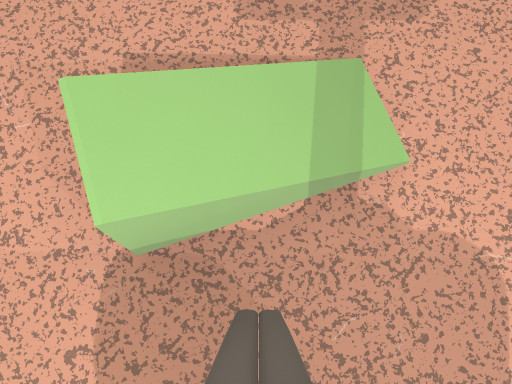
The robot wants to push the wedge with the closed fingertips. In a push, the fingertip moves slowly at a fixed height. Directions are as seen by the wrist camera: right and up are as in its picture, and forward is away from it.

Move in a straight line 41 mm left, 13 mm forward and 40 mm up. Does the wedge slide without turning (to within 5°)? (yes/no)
no
